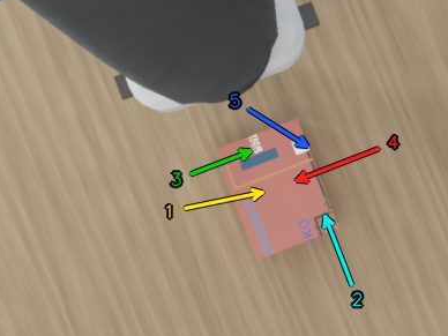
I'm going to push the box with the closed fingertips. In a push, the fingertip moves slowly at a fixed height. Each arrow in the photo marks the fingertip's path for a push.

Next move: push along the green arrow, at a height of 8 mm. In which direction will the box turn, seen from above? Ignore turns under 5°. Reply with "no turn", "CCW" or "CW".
CW
